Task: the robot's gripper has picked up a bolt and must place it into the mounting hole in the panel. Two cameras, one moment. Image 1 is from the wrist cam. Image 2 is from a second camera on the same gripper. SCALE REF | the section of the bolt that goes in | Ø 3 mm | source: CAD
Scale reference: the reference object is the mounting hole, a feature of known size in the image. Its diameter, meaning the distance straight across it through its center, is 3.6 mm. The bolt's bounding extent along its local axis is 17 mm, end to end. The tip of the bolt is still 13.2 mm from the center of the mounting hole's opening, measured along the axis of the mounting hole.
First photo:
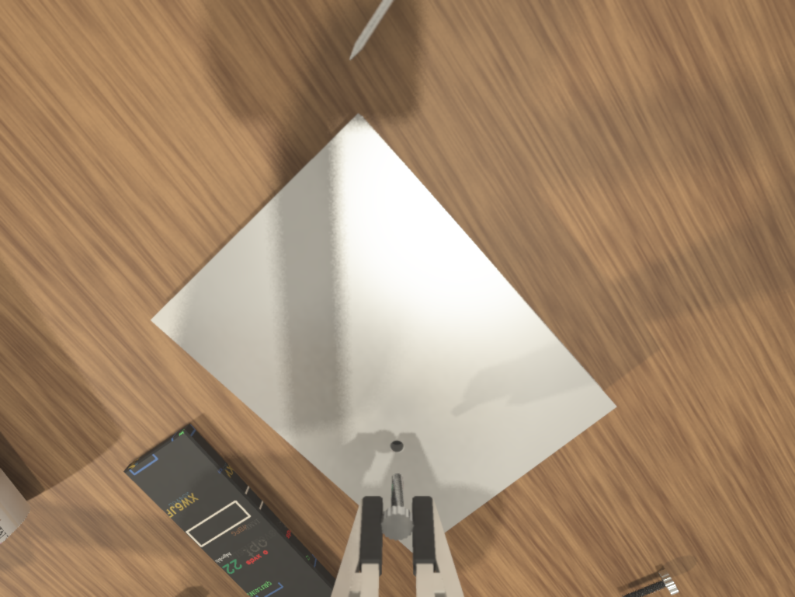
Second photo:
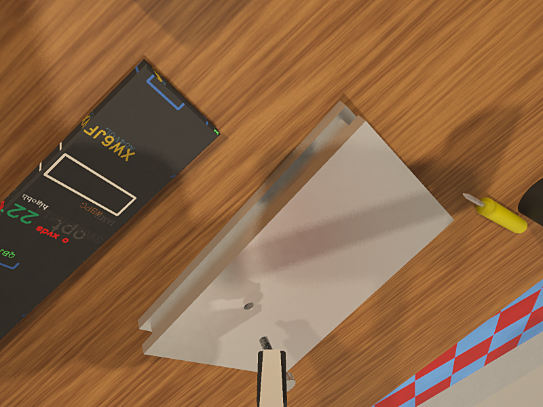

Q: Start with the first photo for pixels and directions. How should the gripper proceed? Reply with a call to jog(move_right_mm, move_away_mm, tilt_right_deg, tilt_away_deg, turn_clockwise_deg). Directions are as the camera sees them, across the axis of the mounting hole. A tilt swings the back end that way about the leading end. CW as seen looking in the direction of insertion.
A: jog(0.0, -0.1, 0, 0, 0)
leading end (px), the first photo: (397, 477)
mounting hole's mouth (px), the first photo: (397, 446)
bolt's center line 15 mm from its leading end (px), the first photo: (397, 521)
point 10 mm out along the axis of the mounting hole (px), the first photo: (397, 469)
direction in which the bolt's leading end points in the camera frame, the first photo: [0.00, -0.30, 0.95]
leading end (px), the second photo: (263, 338)
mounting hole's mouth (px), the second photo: (249, 306)
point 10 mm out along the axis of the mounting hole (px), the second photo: (259, 330)
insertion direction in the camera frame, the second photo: [-0.39, -0.59, 0.71]
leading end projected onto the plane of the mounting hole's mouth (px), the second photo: (249, 306)
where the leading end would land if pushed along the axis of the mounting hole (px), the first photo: (397, 446)
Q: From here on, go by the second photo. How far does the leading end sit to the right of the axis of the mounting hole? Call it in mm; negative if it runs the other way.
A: -0.1
